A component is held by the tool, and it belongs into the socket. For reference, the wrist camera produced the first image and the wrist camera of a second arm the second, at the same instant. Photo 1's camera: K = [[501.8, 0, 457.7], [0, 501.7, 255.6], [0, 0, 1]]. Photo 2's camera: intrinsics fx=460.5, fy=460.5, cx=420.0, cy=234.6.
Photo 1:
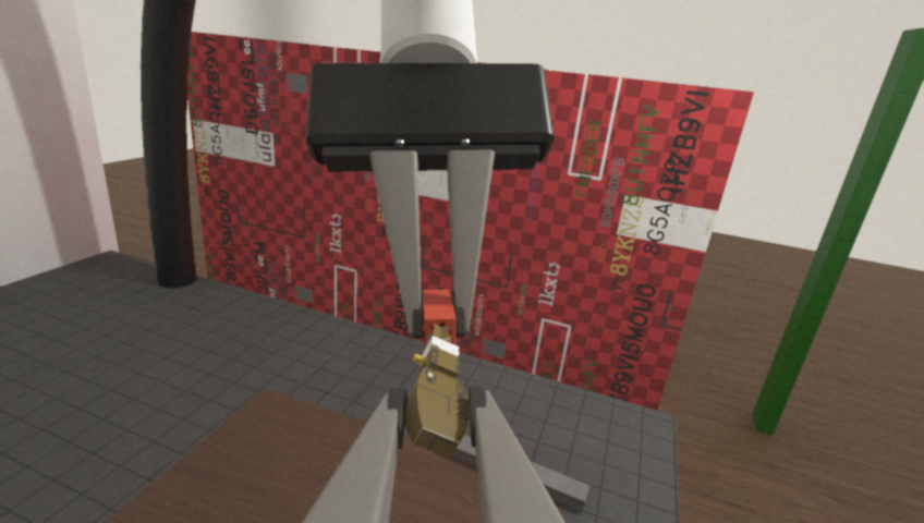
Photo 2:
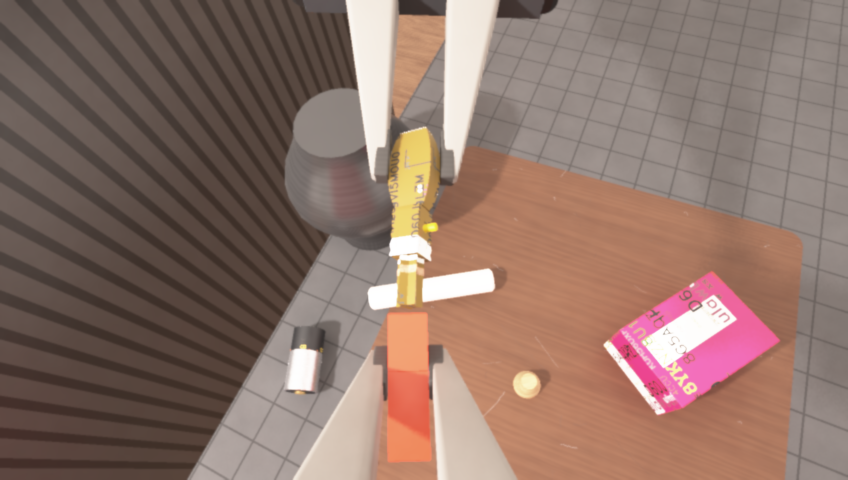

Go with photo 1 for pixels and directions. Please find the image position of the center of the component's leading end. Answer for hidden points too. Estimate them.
[440, 333]

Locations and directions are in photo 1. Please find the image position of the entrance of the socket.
[440, 332]

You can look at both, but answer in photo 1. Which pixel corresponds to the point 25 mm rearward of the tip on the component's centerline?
[439, 362]

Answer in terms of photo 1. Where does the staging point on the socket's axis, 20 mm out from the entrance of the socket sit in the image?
[442, 350]

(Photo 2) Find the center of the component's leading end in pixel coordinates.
[408, 306]

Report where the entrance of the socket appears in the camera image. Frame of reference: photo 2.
[407, 315]

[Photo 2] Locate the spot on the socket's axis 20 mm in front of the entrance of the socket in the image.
[407, 260]

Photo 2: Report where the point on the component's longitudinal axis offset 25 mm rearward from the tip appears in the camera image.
[411, 241]

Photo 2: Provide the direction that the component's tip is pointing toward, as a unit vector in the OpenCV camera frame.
[-0.04, 0.93, -0.36]

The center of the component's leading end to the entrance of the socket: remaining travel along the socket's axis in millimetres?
3.0 mm

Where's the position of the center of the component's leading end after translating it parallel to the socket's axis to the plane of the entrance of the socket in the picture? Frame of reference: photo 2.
[408, 314]

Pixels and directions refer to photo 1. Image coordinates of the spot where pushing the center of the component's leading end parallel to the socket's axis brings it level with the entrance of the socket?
[439, 330]

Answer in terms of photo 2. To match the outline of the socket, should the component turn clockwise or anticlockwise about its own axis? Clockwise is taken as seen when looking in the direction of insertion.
anticlockwise

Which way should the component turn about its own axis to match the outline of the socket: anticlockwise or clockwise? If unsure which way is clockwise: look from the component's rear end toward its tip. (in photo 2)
anticlockwise

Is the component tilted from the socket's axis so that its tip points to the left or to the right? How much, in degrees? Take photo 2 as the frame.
3.5° left

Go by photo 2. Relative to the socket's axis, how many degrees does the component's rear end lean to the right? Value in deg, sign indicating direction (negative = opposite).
3.5

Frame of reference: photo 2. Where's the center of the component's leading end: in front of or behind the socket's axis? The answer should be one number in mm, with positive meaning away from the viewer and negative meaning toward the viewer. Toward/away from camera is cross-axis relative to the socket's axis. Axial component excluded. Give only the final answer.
-0.9

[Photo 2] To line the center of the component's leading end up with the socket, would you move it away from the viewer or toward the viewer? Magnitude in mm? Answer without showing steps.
0.9 mm away

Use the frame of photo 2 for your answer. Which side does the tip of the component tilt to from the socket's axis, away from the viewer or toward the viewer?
toward

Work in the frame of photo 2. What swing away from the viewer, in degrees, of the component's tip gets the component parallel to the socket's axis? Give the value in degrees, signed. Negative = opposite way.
5.4

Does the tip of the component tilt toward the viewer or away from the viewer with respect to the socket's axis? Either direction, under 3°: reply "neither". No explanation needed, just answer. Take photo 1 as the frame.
toward

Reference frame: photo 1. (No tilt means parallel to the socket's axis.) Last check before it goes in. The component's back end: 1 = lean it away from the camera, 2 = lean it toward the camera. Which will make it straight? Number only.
2

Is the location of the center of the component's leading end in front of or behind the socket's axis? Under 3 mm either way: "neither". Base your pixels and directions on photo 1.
neither

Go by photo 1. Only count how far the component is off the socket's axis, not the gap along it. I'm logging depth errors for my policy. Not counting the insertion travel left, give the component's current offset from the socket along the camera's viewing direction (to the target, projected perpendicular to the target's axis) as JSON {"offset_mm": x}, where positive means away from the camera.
{"offset_mm": -0.9}
